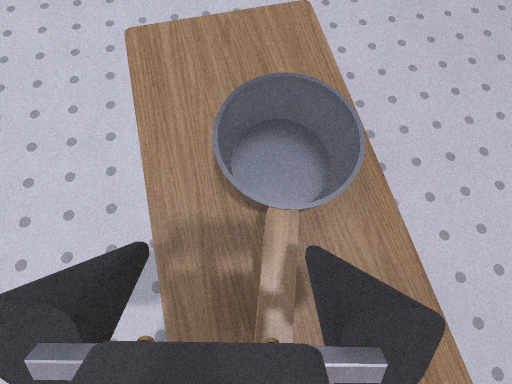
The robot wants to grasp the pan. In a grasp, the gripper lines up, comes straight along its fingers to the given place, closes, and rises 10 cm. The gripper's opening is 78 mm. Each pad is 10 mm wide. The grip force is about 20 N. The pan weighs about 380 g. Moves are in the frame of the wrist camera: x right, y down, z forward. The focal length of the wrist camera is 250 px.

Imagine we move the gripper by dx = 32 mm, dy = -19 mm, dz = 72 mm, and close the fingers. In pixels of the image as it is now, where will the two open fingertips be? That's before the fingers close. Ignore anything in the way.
[229, 204] and [327, 206]

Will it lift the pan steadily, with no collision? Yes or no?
Yes
